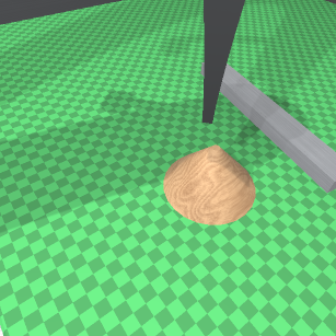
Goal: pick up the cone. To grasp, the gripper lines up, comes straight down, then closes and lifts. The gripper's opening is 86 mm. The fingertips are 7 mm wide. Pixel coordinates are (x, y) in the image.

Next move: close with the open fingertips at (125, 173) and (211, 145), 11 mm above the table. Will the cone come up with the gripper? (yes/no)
no
